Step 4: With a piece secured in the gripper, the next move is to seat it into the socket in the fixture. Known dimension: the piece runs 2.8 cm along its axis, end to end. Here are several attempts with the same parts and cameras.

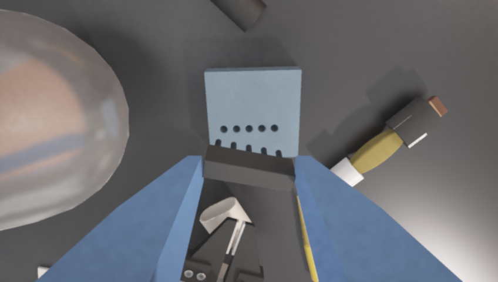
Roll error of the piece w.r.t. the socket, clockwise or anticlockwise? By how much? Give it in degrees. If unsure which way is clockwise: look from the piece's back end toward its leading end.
Clockwise, 13°
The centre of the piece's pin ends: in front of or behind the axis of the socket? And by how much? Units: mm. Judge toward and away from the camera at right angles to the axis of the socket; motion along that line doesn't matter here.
In front, 2 mm

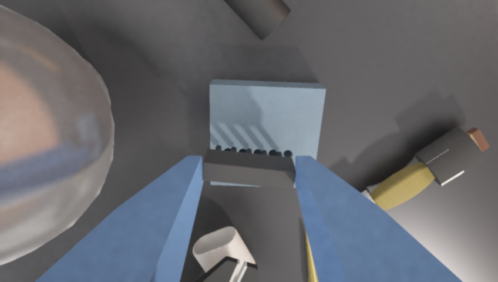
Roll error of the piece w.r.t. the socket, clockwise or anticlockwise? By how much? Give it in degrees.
Clockwise, 4°
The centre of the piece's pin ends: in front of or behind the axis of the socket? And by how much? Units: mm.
In front, 2 mm

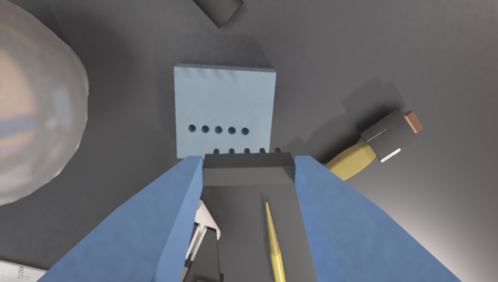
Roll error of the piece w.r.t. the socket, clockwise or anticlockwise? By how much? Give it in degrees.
Anticlockwise, 3°

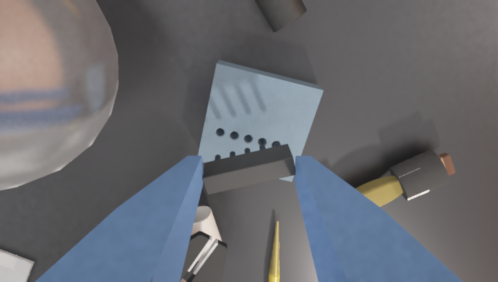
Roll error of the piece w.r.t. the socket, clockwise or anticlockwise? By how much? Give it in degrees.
Anticlockwise, 27°
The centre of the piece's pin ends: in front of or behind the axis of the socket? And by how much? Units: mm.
Behind, 2 mm

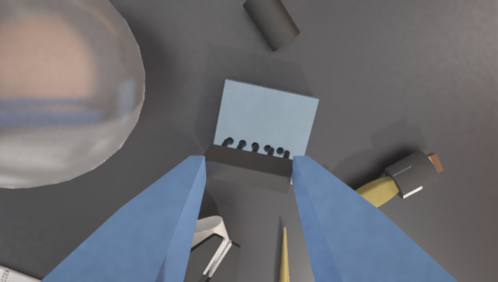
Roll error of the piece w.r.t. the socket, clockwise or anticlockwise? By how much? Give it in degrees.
Anticlockwise, 5°
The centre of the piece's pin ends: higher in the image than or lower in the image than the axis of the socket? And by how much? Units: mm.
Higher, 7 mm
